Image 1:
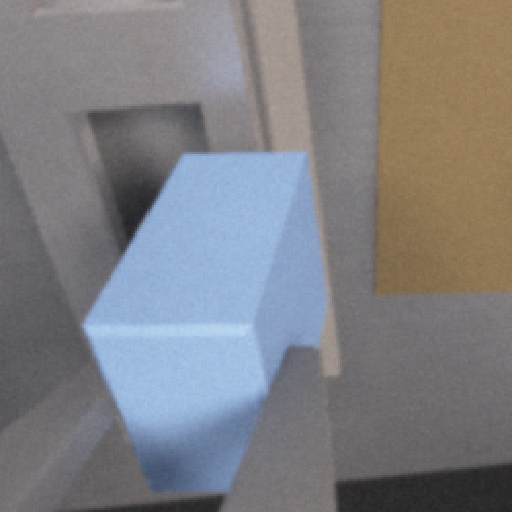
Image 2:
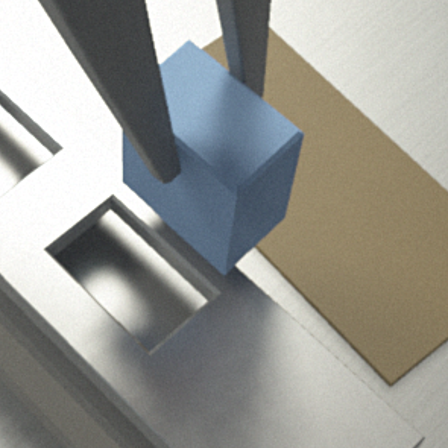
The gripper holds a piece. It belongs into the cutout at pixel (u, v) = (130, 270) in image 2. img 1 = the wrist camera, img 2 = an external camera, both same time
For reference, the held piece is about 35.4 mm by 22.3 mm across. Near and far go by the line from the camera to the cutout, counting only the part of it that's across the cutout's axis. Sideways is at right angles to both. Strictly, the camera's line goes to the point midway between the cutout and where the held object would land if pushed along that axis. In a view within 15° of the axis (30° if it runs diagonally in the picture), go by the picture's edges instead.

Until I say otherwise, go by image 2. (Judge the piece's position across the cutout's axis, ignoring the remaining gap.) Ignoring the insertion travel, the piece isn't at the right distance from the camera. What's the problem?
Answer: It's too far from the camera.
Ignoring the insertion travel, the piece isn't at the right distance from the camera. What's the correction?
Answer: Bring it closer to the camera.
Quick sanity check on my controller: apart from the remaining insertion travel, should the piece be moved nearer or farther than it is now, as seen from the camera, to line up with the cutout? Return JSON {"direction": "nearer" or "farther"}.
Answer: {"direction": "nearer"}
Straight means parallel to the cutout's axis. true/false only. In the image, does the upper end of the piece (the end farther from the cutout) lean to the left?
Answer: true
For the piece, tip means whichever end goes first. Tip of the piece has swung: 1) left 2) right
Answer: 2
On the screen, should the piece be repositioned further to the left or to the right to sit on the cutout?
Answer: It should be repositioned further to the left.
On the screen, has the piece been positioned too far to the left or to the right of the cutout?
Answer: It has been positioned too far to the right.
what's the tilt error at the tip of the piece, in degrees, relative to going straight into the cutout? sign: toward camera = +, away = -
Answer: -6.3°
